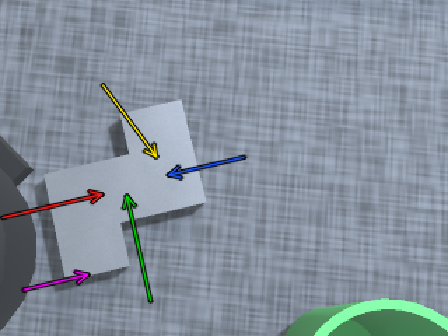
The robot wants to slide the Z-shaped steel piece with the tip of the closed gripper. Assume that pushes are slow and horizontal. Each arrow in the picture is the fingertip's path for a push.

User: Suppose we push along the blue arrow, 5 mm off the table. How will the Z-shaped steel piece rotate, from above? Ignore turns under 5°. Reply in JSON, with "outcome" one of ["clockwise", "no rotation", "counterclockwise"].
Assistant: {"outcome": "no rotation"}
